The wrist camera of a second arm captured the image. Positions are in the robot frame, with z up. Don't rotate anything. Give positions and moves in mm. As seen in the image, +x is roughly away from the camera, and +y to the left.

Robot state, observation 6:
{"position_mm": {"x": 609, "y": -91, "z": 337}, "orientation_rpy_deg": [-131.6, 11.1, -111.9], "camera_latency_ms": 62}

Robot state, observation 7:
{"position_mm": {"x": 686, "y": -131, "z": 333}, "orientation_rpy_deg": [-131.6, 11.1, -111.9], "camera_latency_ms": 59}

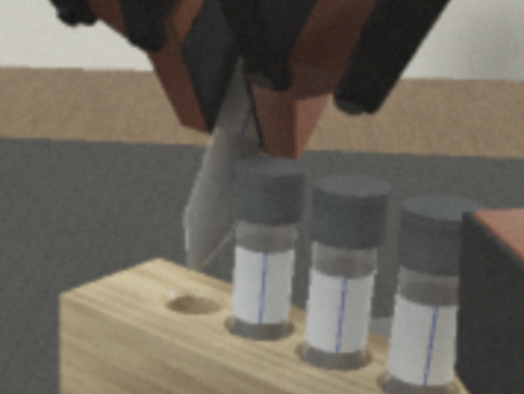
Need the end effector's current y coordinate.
-131
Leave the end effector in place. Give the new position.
{"x": 686, "y": -131, "z": 333}
